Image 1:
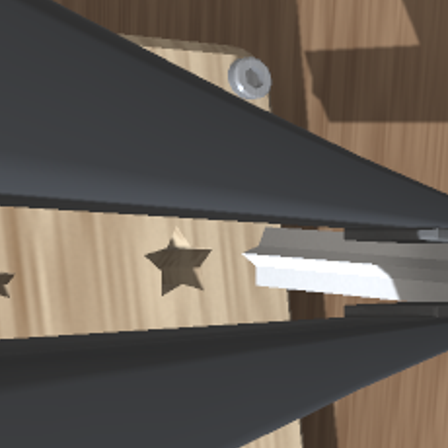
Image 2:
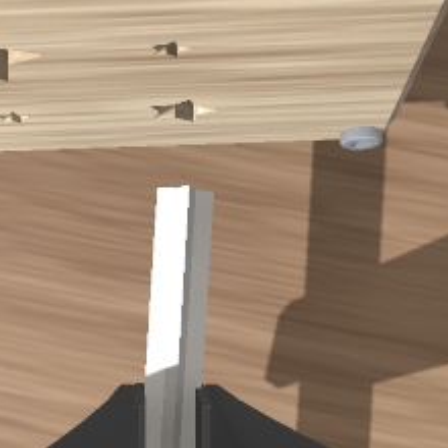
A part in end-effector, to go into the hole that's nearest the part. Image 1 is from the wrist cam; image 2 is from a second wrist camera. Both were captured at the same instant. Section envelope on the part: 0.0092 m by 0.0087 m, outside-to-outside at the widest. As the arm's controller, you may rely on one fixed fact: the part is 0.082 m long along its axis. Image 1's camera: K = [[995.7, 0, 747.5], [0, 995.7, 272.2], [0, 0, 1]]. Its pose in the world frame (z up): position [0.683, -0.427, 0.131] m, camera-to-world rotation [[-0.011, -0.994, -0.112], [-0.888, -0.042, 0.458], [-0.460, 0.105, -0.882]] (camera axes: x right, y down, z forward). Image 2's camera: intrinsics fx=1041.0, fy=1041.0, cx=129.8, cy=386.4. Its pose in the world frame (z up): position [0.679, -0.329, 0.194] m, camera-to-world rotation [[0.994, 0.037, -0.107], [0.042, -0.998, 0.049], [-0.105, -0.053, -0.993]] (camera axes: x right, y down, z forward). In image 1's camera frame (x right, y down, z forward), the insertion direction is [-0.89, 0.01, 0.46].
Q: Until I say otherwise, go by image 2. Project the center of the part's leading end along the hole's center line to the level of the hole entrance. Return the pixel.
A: [183, 125]
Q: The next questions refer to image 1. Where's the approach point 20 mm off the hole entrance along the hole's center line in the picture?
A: [265, 262]
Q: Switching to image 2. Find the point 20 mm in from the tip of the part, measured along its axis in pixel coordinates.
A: [176, 314]
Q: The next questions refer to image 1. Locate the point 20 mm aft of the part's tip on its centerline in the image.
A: [360, 265]
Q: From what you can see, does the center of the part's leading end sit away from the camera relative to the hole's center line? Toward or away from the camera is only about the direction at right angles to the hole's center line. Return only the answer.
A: yes
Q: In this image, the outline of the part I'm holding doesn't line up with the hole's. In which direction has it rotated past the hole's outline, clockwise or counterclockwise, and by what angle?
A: Counterclockwise, 5°.
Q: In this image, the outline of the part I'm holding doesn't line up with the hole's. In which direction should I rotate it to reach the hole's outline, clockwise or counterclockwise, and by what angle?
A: Clockwise, 5°.
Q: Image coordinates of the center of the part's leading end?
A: [269, 257]
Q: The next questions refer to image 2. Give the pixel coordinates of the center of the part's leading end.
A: [184, 191]
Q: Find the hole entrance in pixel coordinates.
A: [180, 111]
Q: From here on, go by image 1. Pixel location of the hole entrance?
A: [180, 263]
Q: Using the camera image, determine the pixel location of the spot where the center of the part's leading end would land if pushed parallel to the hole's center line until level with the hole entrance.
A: [224, 258]
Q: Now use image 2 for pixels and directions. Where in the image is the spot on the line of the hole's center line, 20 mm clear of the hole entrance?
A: [181, 238]
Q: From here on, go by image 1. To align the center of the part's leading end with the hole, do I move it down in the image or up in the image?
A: down
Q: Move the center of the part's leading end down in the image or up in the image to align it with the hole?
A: down
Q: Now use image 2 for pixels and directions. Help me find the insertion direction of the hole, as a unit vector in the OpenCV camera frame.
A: [-0.01, -1.00, 0.05]
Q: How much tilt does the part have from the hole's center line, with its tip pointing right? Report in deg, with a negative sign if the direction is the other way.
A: 4
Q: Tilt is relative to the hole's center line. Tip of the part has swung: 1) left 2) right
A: 2
